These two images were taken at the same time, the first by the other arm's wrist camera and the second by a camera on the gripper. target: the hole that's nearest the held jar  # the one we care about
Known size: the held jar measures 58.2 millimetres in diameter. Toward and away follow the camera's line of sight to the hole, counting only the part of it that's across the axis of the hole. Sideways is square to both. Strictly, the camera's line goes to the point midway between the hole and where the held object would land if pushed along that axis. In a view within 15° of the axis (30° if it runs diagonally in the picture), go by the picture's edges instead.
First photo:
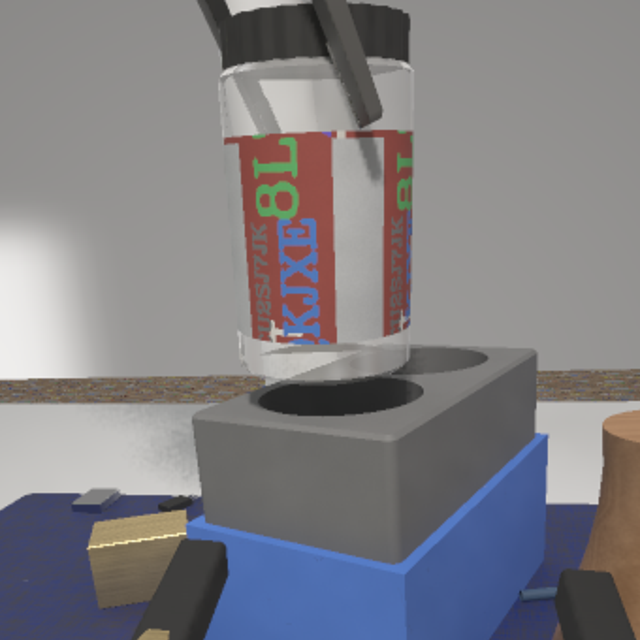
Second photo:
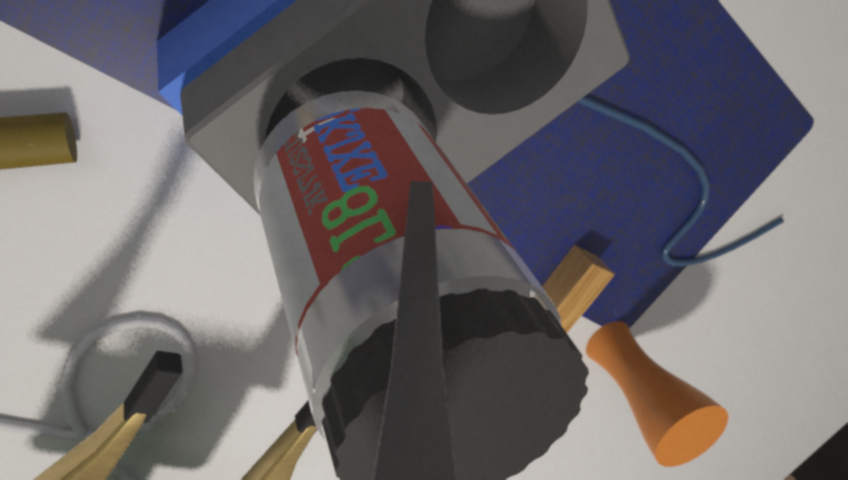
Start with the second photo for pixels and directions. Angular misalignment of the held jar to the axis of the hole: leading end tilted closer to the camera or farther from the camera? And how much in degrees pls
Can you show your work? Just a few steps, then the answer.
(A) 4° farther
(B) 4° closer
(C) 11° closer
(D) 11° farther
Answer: If it were straight, the held jar would be seen about 30° from end-on
It's seen about 34° from end-on
Its rear end leans 34 - 30 = 4° farther from the camera, so its leading end points closer to the camera
So: B
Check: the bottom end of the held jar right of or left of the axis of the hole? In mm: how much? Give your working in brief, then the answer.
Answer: Leading end at (345, 173), hole at (354, 146)
Gap along the axis ≈ 13.1 mm
Pushed straight in, it lands at (336, 156)
Its miss has a component of 20.9 px left
Scale that way ≈ 2.97 px/mm
Offset = 20.9 / 2.97 = 7.0 mm
So: left, 7.0 mm
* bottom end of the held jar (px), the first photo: (325, 361)
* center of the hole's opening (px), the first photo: (340, 394)
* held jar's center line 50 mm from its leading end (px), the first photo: (320, 209)
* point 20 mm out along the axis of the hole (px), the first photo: (337, 338)
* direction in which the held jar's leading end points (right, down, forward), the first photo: [0.03, 0.92, 0.39]
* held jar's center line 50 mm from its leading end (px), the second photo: (392, 271)
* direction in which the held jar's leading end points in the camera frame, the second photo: [-0.34, -0.59, 0.73]
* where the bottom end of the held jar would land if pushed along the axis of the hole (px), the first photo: (327, 398)
